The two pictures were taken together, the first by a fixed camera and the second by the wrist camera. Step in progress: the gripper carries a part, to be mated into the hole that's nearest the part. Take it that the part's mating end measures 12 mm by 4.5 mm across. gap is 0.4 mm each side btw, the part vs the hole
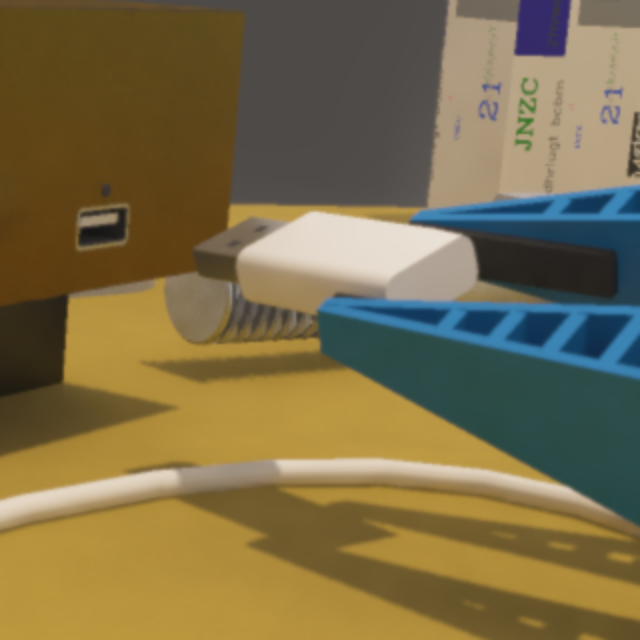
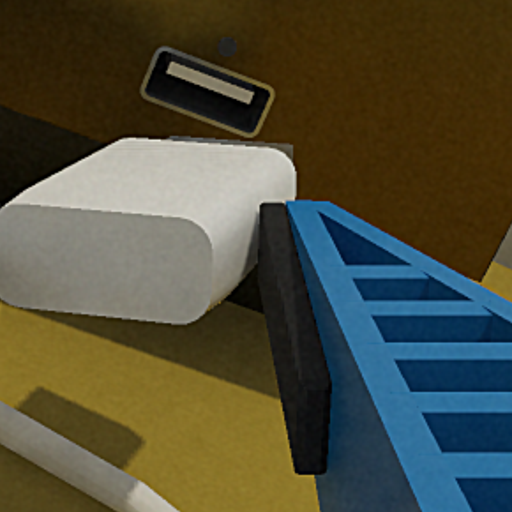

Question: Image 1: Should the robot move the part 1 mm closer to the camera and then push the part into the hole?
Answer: No. Swing the part's back end 19.0° farther from the camera, pivoting on its tip. Roll it 21.3° clockwise, as seen from its back end. Then make that move, and slide it straight in.
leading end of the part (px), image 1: (224, 246)
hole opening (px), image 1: (102, 226)
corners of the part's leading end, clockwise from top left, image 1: (190, 248), (251, 215), (258, 243), (198, 277)
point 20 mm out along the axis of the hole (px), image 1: (218, 244)
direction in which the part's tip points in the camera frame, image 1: [-0.59, -0.16, 0.79]
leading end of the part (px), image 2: (230, 163)
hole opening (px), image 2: (207, 92)
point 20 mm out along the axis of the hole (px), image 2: (217, 154)
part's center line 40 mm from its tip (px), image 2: (101, 260)
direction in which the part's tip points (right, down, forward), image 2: [0.29, -0.22, 0.93]
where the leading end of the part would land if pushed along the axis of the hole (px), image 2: (218, 99)
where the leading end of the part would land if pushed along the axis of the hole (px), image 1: (108, 227)
